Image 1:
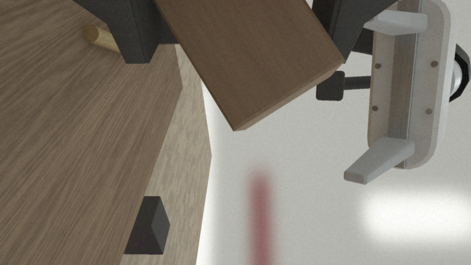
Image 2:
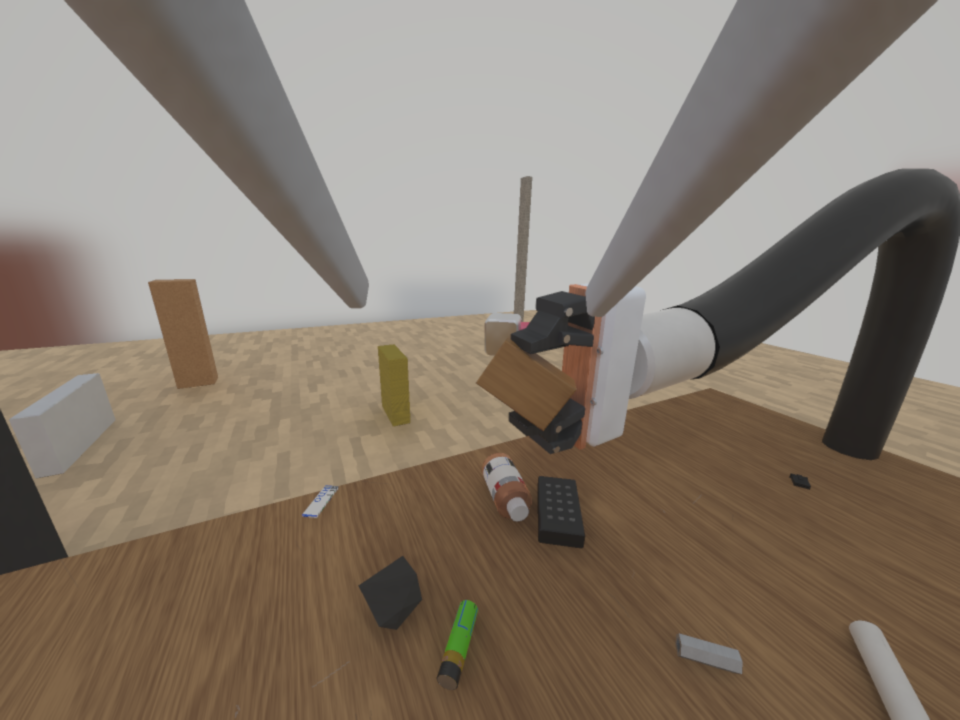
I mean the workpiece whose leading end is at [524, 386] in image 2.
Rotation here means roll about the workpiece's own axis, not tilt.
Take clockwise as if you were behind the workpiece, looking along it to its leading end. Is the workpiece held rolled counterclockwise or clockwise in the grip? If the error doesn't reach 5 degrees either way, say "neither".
Counterclockwise

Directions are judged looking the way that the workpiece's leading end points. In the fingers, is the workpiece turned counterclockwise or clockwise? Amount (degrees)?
32.1 degrees counterclockwise

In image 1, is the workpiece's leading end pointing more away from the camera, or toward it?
Away
